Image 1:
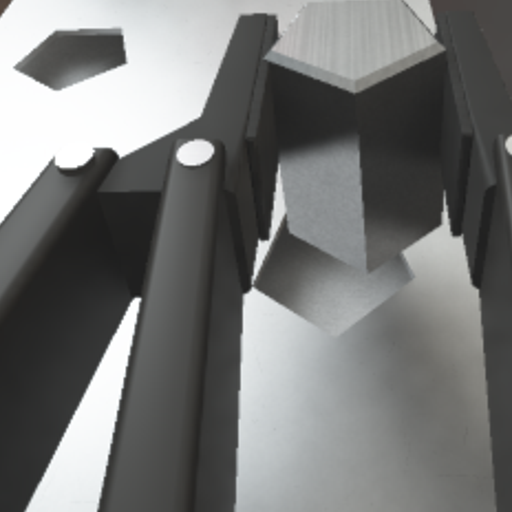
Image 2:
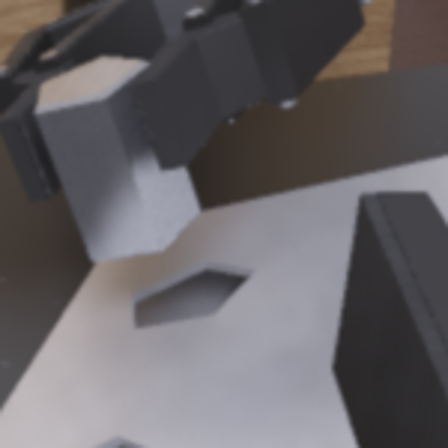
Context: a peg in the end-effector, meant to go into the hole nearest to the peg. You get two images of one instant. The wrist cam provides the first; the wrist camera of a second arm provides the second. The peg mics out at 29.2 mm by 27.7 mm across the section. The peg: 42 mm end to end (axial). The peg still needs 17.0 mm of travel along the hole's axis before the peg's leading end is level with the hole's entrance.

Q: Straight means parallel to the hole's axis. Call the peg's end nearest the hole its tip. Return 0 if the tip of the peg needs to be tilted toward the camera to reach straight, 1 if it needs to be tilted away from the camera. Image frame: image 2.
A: 0
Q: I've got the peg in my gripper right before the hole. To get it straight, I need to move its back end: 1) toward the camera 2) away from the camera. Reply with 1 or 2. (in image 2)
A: 2
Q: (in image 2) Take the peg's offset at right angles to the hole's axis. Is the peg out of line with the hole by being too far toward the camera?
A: No
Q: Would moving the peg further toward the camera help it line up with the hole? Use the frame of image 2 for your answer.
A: Yes
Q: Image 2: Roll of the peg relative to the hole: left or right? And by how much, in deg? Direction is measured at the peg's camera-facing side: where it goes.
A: 2 degrees left
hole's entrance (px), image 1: (333, 259)
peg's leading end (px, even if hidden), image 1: (365, 214)
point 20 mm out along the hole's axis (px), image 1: (330, 195)
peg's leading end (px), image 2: (141, 233)
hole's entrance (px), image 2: (187, 293)
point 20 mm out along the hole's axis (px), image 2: (160, 221)
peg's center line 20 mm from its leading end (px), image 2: (115, 162)
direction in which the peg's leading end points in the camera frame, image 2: [0.34, 0.86, 0.39]
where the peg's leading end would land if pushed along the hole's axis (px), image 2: (164, 293)
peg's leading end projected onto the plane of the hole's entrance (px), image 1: (365, 268)
